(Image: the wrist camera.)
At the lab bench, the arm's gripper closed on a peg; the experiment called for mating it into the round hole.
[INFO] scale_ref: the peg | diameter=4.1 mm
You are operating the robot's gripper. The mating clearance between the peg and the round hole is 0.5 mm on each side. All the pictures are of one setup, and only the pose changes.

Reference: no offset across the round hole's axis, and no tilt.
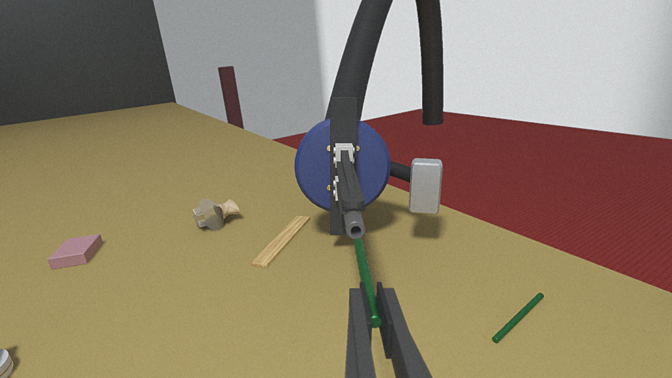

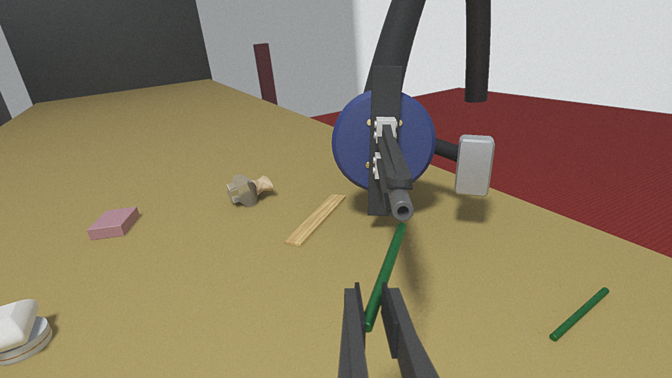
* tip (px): [401, 226]

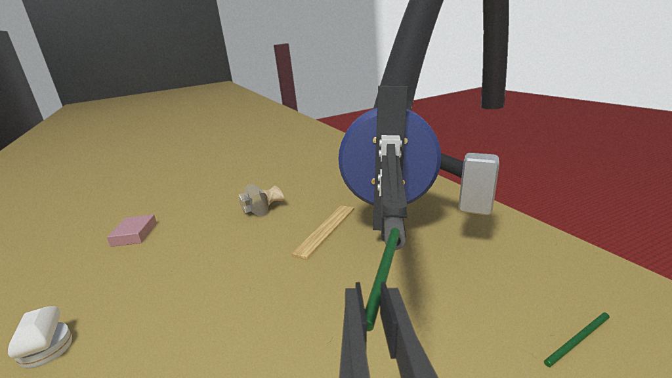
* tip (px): [395, 231]

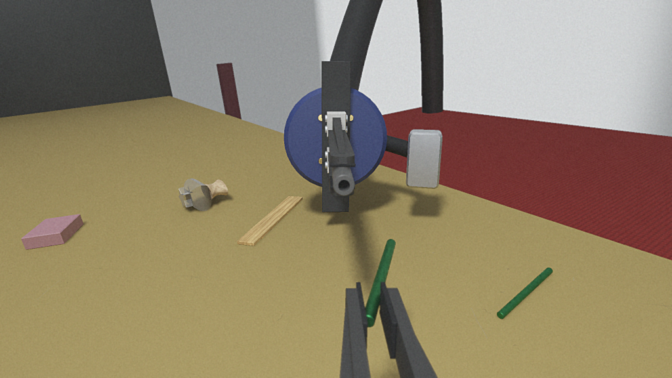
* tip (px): [391, 243]

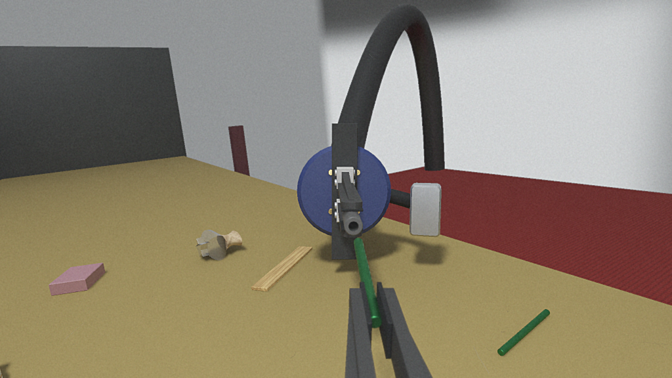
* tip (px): [358, 241]

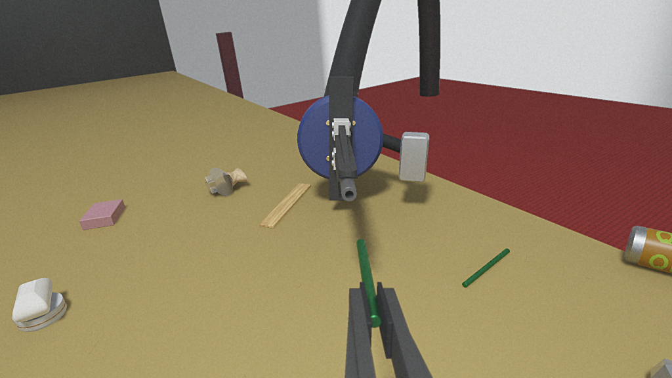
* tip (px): [360, 242]

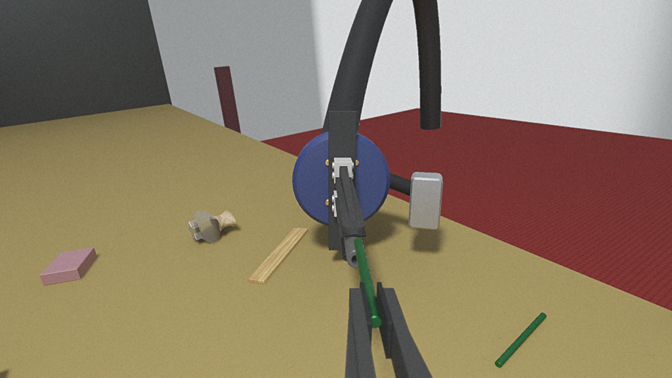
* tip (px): [358, 241]

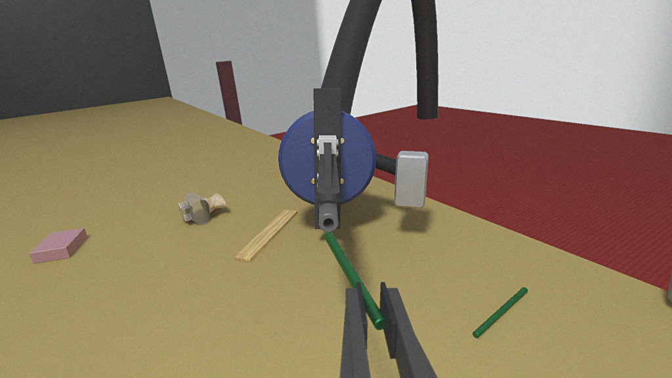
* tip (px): [328, 235]
